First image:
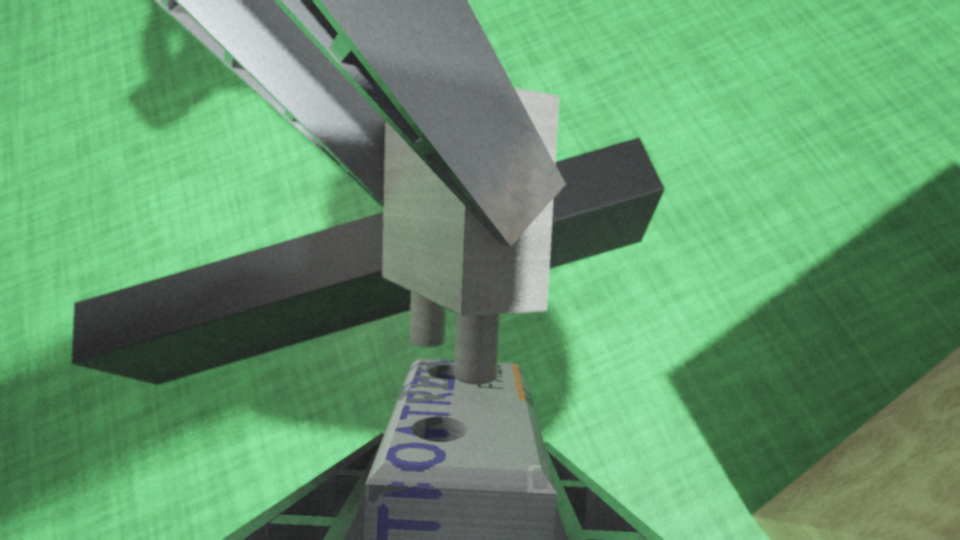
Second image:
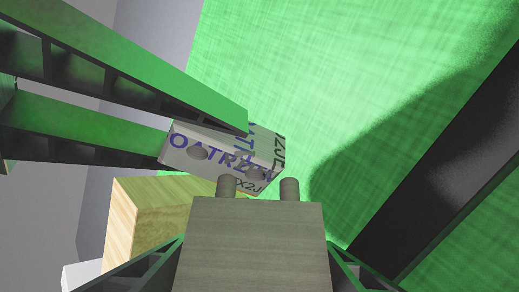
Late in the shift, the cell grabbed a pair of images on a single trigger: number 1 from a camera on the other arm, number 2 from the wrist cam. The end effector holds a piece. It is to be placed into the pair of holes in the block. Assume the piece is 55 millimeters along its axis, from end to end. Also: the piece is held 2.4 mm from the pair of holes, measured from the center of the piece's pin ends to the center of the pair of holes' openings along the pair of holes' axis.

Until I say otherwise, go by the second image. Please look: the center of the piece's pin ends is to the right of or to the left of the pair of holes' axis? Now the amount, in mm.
Right, 15.0 mm
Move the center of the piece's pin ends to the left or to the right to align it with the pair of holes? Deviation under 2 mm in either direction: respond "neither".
Left
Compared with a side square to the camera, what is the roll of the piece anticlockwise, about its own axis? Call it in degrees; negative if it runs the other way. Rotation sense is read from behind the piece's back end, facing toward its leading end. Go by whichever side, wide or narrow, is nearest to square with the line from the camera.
0
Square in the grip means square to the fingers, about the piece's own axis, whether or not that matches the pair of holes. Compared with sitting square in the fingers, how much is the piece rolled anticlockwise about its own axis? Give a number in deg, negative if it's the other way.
0
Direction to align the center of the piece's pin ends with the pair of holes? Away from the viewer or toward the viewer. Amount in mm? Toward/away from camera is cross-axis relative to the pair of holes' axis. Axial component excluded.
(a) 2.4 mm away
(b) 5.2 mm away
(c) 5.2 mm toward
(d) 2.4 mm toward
c
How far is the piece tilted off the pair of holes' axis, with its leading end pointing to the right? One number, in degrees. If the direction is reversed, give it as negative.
-2
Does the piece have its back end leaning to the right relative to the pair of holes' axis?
Yes
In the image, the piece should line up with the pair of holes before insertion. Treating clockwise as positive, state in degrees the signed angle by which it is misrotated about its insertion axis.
-26°
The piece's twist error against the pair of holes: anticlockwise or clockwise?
The twist error is anticlockwise.
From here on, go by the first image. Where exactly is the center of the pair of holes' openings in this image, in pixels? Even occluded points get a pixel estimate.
[444, 396]
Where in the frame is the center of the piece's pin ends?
[448, 359]
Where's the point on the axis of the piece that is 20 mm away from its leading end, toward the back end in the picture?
[452, 271]
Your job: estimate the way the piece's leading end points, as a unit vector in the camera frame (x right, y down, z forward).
[-0.04, 0.99, 0.11]
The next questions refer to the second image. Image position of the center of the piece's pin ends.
[258, 180]
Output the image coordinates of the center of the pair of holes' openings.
[227, 164]
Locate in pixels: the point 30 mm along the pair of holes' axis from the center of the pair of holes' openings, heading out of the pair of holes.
[214, 225]
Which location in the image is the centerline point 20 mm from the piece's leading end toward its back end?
[256, 219]
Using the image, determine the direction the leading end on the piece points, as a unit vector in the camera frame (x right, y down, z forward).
[0.04, -0.72, 0.69]
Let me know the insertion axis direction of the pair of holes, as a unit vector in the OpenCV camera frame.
[0.07, -0.72, 0.69]
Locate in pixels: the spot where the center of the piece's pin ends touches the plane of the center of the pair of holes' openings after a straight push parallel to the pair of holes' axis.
[258, 176]
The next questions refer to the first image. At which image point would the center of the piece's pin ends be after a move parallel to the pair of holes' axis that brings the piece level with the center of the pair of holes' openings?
[448, 369]
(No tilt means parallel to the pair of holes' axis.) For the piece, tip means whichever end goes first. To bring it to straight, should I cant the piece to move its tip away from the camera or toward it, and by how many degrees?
Tip away from the camera, 2°
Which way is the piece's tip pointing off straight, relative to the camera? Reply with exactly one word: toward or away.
toward
